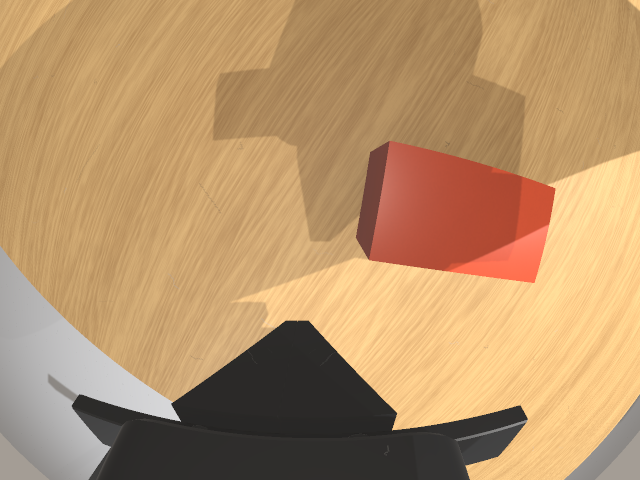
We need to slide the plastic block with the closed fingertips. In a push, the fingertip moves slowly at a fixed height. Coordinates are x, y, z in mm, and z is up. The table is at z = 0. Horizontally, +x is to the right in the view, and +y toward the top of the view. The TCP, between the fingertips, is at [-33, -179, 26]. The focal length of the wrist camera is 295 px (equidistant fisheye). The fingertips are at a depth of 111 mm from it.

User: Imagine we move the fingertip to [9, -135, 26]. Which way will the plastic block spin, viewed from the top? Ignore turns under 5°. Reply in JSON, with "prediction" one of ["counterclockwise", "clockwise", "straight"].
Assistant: {"prediction": "clockwise"}

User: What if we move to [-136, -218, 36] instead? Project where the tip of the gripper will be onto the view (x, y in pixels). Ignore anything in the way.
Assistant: [102, 384]

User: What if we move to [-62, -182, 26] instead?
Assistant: [225, 329]

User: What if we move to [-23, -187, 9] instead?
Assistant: [323, 325]
